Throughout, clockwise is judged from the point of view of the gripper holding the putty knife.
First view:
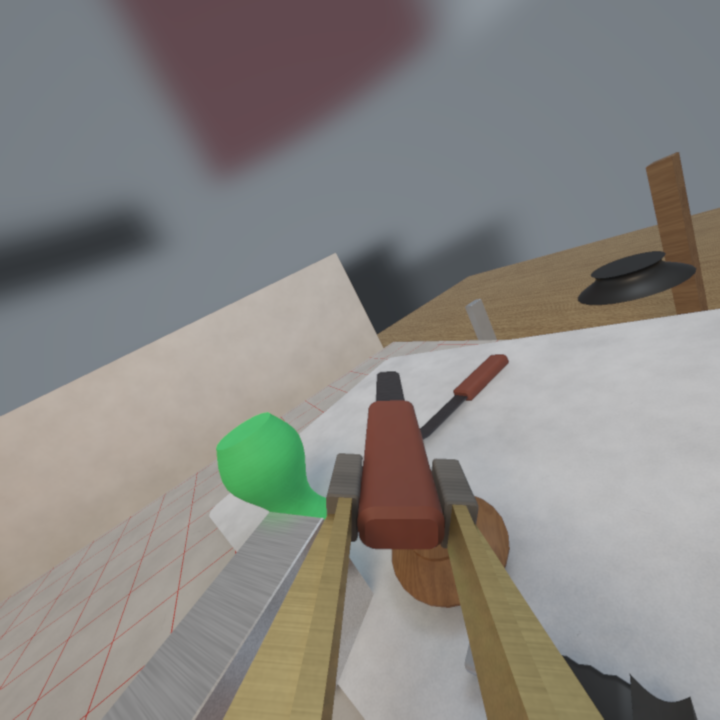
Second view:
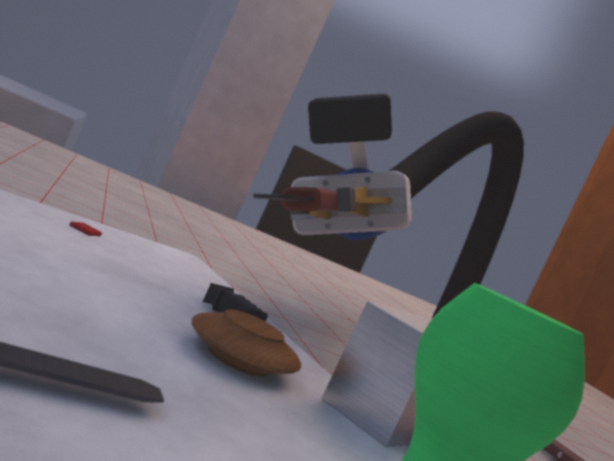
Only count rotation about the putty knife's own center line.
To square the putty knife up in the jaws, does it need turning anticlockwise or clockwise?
Clockwise

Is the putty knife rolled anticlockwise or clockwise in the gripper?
Anticlockwise

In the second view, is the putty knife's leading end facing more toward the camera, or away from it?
Toward
